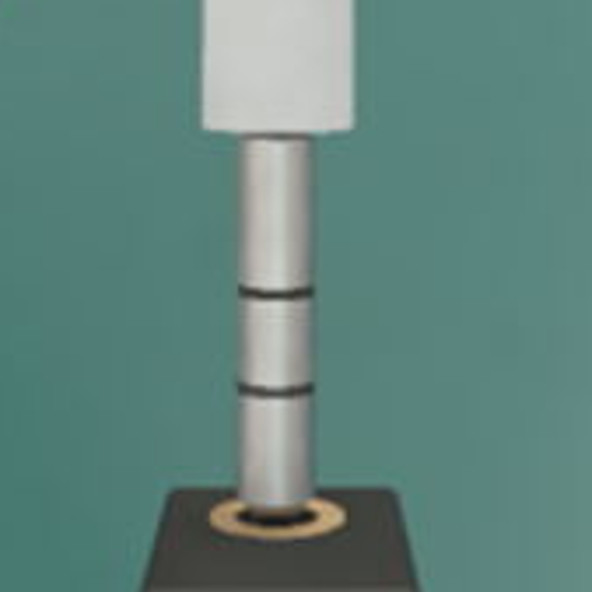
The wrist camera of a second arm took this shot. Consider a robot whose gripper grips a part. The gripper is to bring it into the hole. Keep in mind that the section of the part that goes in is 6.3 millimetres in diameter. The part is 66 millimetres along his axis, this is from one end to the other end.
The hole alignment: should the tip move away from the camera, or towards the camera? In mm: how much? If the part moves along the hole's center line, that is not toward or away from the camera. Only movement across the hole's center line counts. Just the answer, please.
2.1 mm away
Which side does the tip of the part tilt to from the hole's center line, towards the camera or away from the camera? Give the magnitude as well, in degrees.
0.8° away
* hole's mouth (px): [276, 516]
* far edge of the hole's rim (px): [276, 503]
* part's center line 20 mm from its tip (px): [276, 250]
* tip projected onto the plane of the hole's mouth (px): [275, 524]
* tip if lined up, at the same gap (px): [276, 499]
